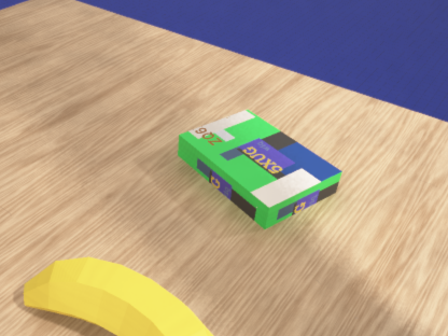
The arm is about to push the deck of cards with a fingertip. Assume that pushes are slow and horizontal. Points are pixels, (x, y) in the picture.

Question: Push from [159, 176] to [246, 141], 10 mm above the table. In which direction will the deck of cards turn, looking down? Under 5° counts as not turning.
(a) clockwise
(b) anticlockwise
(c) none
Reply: a
